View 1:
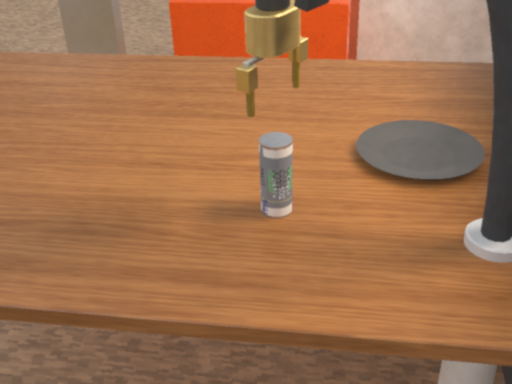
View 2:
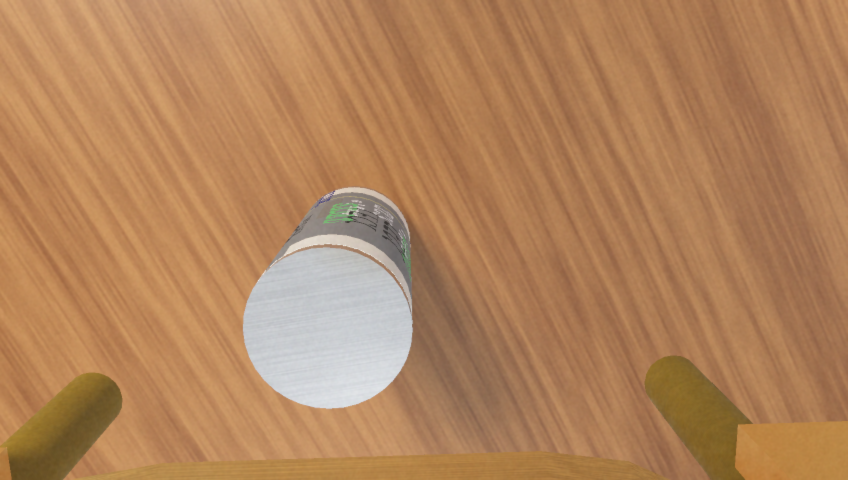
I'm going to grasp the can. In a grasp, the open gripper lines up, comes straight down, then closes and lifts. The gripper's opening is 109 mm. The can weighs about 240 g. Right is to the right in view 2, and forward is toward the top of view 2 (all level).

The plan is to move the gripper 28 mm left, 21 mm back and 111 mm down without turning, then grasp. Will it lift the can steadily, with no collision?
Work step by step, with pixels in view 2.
Open fingertips: (163, 323) and (467, 314)
Their height above the table: 100 mm
Way in: clear.
The fingers overlap it by 34 mm from their tips.
Width at the pads: 53 mm
Once gripped, the pads press on it about 10° from head-on.
Weight: about 240 g
Center of mass: (344, 275), 8 mm horizontally from the middle of where it's gripped
The pads can hold that.
Answer: Yes.

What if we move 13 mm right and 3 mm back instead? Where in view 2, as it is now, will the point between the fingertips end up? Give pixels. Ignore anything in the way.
(448, 398)

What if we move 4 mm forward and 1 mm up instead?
(385, 369)

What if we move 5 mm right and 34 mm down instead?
(408, 332)

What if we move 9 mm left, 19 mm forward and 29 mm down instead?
(349, 268)

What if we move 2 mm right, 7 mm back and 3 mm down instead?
(397, 412)
